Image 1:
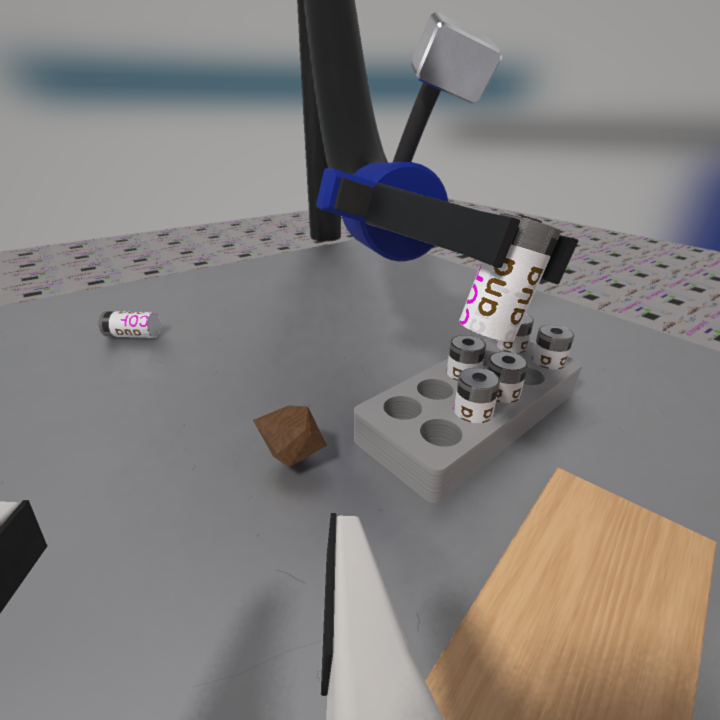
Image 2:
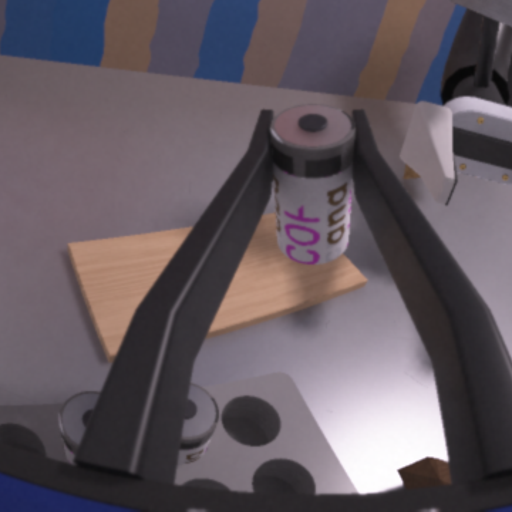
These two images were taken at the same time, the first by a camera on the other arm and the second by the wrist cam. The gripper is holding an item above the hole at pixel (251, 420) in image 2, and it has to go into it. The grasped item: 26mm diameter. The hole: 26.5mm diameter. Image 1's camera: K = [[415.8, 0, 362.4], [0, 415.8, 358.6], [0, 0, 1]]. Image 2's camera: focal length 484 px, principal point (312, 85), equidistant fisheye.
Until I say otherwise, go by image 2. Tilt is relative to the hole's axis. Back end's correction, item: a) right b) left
a
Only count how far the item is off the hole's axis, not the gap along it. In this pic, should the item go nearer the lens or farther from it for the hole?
Nearer
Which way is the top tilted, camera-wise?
Toward the camera.
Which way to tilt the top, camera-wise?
Away from the camera.
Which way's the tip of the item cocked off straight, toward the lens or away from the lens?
Away
